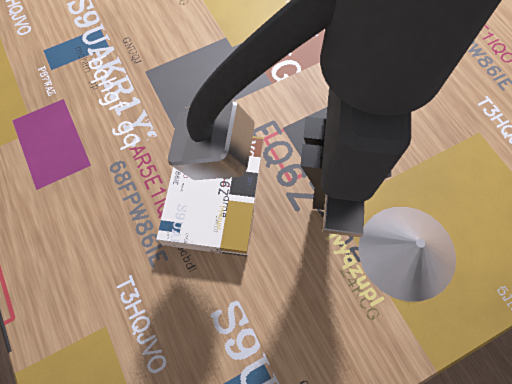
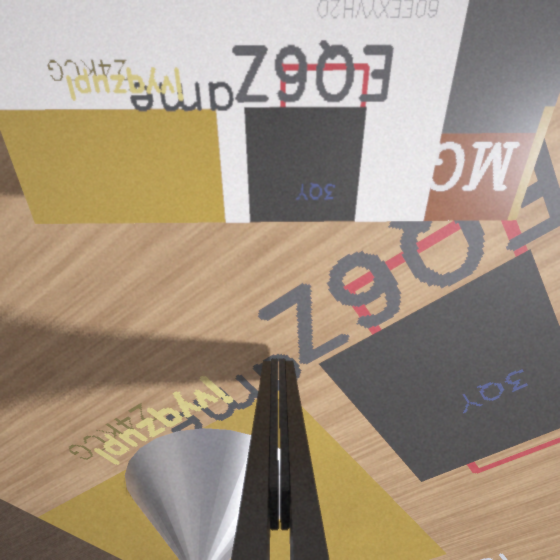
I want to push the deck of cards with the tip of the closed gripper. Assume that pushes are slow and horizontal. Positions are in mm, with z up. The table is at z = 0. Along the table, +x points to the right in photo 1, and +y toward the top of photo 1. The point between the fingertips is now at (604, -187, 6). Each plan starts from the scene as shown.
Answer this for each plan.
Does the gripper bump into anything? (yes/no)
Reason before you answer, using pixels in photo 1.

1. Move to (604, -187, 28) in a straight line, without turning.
Path of the gripper's tip: (322, 205) to (326, 194)
Height above the table: 6 mm to 28 mm
Nothing is in the way.
Answer: no

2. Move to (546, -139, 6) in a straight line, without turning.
Path of the gripper's tip: (322, 205) to (243, 147)
Height above the table: 6 mm to 6 mm
After 49 mm, a finger hits the deck of cards at (260, 159).
Answer: yes

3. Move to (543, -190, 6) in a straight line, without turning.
Path of the gripper's tip: (322, 205) to (239, 209)
Height above the table: 6 mm to 6 mm
After 43 mm, a finger hits the deck of cards at (252, 205).
Answer: yes
